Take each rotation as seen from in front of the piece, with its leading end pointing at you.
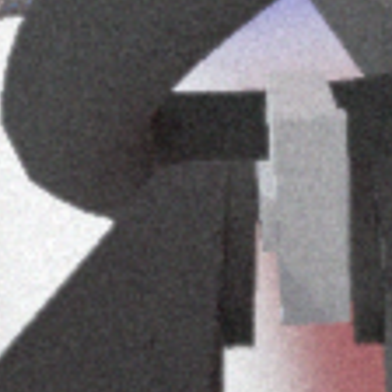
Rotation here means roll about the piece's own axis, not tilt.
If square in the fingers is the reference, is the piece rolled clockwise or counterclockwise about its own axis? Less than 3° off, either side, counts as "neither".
neither
